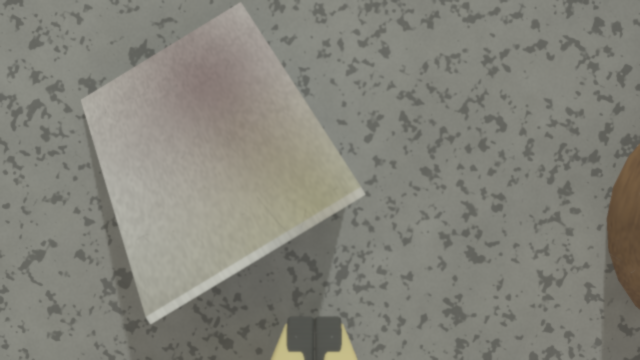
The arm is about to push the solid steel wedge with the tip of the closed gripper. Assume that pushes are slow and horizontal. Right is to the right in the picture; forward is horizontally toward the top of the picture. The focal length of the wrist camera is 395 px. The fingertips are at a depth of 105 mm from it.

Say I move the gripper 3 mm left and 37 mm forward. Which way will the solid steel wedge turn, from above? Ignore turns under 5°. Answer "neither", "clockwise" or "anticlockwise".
anticlockwise
